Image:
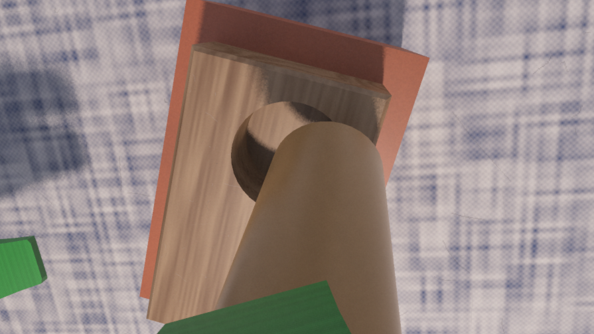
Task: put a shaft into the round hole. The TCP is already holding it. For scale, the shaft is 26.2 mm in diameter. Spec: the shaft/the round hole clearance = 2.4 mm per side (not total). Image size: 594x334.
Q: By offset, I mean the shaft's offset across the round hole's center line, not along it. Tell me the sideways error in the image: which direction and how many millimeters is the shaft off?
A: Right, 10.0 mm

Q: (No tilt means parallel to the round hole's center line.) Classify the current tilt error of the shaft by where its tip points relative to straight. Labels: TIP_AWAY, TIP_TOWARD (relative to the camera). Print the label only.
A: TIP_TOWARD

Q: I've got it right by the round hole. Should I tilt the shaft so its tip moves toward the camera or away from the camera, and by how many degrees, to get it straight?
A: Tip away from the camera, 10°

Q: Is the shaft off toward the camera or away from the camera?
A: toward the camera

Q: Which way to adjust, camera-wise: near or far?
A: Far.

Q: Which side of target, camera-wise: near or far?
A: Near.
